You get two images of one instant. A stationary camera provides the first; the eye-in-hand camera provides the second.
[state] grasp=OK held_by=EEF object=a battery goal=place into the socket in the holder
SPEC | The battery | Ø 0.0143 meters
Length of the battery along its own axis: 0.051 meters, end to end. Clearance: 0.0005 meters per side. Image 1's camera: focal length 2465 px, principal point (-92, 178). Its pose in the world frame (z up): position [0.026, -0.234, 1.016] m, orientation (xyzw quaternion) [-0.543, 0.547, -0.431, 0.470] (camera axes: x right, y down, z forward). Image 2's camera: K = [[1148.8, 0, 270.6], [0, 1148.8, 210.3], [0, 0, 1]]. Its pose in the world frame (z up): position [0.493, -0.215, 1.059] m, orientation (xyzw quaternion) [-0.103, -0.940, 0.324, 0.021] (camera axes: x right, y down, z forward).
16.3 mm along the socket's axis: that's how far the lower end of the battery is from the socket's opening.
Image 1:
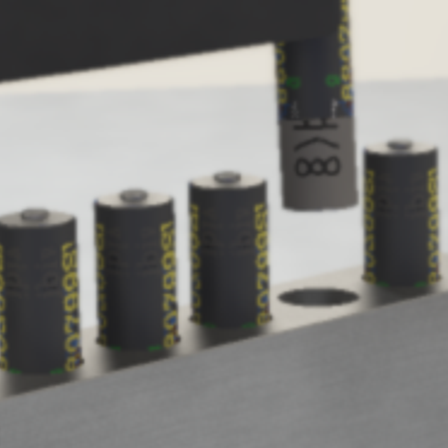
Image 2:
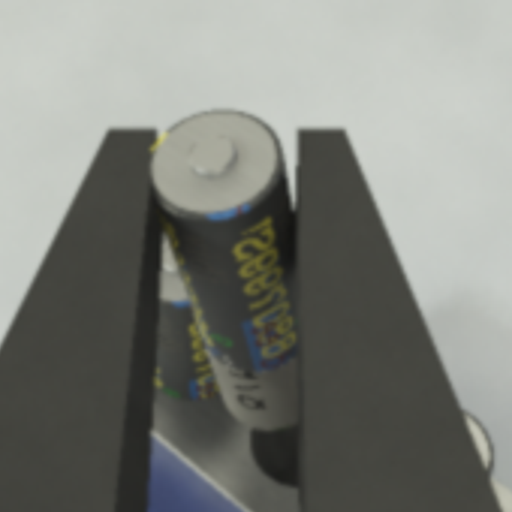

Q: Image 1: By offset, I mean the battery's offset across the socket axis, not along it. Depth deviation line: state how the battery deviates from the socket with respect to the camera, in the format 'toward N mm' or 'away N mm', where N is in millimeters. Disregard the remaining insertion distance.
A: away 3.6 mm

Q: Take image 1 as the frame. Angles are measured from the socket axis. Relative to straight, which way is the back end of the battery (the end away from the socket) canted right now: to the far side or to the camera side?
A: Far side

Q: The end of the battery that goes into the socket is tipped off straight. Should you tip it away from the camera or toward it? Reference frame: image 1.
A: away
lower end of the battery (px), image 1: (320, 207)
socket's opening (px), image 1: (318, 297)
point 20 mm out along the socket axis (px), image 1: (316, 192)
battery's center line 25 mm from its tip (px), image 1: (313, 74)
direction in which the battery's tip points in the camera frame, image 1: [0.06, 0.99, 0.08]
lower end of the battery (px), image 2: (273, 383)
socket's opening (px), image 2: (301, 439)
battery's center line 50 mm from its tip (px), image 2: (213, 160)
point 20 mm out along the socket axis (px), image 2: (300, 371)
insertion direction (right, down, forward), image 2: [0.03, 0.61, 0.79]
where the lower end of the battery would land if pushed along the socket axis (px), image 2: (276, 437)
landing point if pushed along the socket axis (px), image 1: (321, 292)
